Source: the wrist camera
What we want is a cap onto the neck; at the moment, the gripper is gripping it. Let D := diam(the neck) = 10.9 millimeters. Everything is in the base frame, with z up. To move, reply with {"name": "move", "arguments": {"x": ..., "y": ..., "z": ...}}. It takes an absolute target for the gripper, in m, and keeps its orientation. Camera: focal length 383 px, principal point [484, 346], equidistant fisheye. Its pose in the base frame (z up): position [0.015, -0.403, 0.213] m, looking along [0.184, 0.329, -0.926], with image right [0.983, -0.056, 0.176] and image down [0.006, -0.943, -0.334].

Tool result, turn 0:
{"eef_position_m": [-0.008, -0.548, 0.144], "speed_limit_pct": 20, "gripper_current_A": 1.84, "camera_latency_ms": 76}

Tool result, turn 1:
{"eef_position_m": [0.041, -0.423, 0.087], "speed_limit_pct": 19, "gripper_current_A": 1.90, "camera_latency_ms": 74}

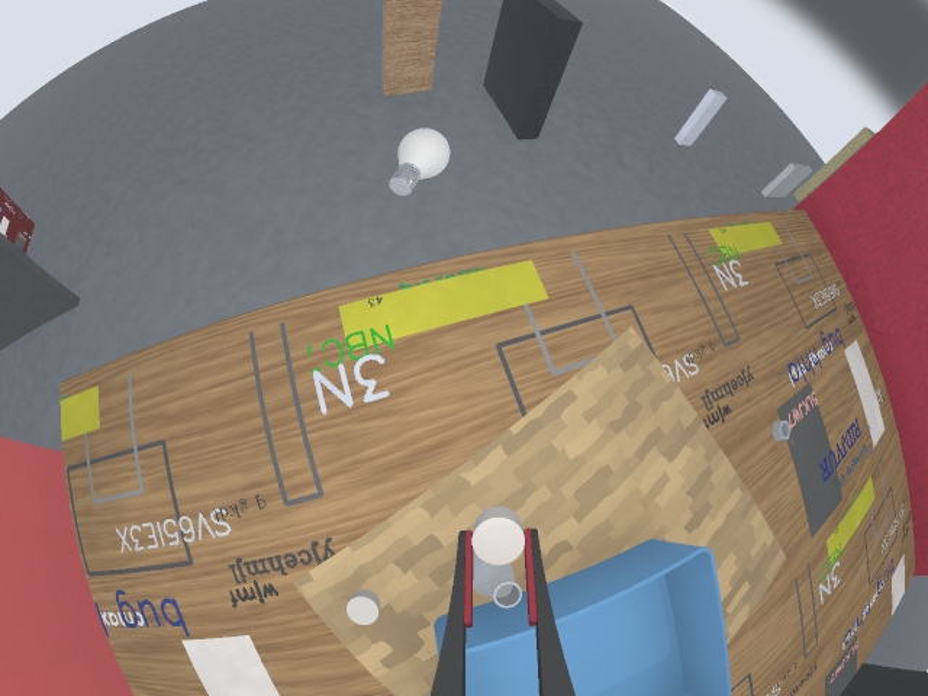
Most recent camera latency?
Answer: 74 ms
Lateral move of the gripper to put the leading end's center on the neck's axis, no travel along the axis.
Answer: {"name": "move", "arguments": {"x": 0.044, "y": -0.450, "z": 0.087}}
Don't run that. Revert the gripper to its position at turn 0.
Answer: {"name": "move", "arguments": {"x": -0.008, "y": -0.548, "z": 0.144}}
